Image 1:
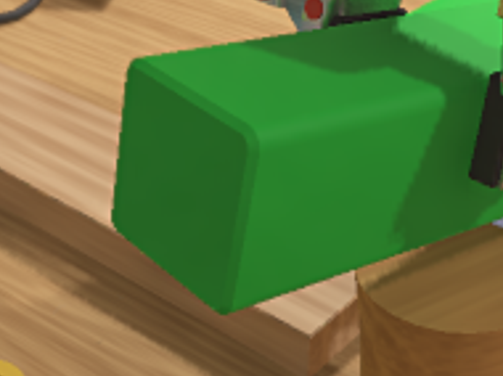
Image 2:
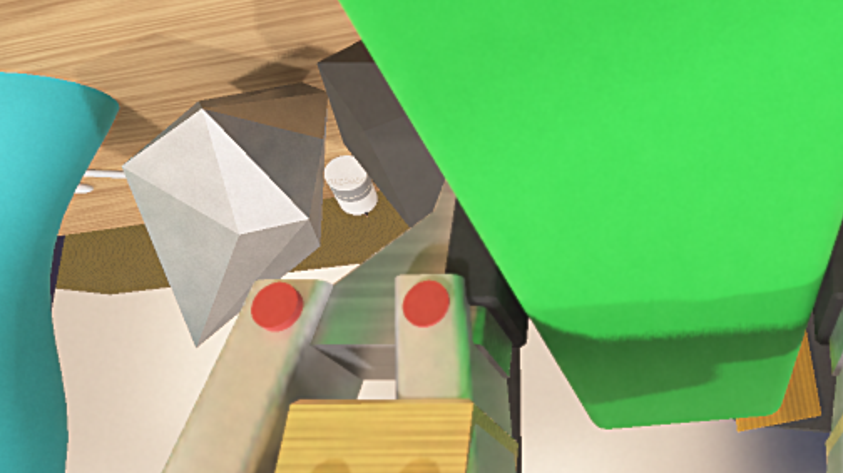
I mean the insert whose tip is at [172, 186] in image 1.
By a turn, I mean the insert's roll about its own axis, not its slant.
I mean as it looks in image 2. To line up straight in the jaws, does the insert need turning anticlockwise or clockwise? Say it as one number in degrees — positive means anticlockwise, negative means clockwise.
-4
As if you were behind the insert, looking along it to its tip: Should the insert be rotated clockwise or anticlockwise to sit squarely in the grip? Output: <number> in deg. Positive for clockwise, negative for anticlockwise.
4
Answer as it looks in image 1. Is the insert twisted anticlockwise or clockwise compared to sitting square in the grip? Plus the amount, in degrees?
4° clockwise
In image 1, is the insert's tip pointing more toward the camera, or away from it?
Toward
